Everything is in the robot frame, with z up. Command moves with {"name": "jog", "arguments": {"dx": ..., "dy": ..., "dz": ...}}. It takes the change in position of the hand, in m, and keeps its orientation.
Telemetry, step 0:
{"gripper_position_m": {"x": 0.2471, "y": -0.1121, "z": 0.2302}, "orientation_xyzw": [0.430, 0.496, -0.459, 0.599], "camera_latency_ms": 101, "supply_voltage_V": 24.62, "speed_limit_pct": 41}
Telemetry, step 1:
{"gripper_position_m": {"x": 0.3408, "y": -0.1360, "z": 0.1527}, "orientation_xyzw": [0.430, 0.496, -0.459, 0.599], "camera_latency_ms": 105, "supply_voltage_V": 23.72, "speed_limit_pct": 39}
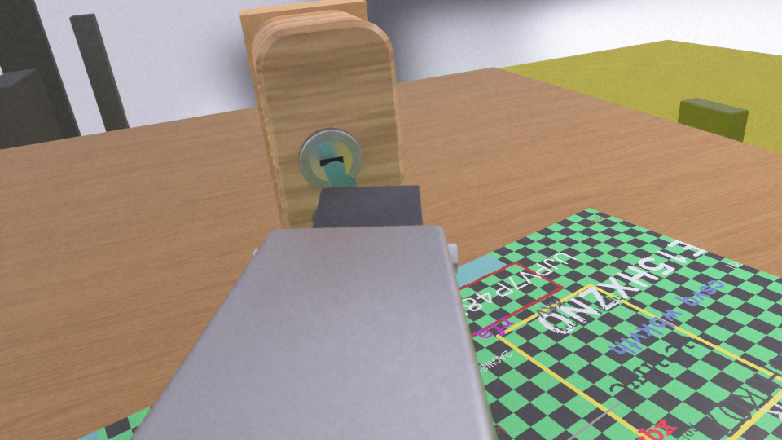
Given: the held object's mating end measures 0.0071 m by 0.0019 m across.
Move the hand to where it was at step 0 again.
{"name": "jog", "arguments": {"dx": -0.0937, "dy": 0.0239, "dz": 0.0775}}
